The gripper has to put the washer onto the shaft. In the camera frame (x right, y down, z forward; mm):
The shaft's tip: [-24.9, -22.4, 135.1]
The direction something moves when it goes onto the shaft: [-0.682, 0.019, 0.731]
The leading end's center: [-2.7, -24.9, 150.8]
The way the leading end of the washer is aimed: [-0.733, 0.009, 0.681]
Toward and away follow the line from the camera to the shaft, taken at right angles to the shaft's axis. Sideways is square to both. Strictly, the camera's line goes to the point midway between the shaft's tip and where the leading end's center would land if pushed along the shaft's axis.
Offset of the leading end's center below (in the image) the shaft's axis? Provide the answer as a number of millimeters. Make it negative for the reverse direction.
5.3

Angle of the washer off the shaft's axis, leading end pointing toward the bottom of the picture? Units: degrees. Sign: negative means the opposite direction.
-2

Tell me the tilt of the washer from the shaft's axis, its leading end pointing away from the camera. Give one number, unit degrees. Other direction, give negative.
-4

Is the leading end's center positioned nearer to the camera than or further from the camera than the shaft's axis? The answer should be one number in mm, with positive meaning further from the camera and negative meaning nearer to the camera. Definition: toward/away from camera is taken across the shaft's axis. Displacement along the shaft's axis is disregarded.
26.5
